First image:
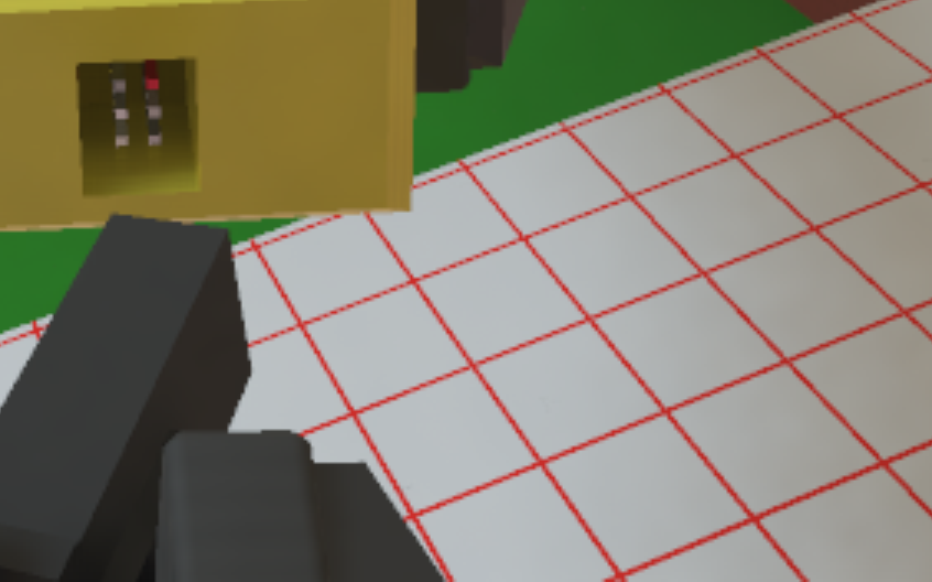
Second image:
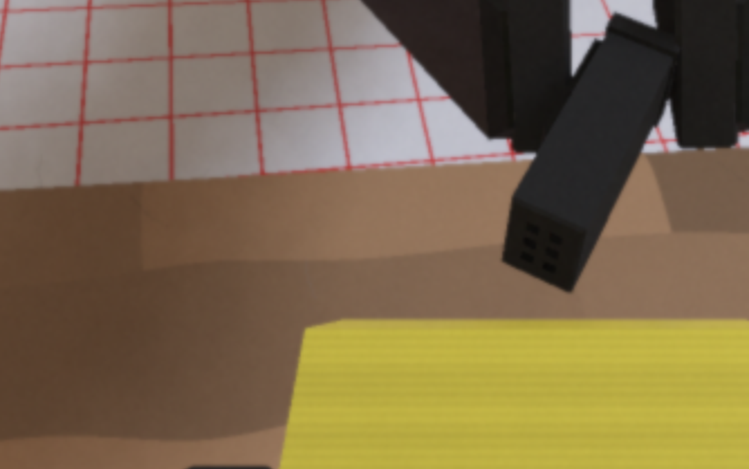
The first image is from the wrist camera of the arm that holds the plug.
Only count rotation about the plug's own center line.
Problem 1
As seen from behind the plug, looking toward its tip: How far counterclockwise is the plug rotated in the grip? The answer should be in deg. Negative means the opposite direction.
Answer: 10
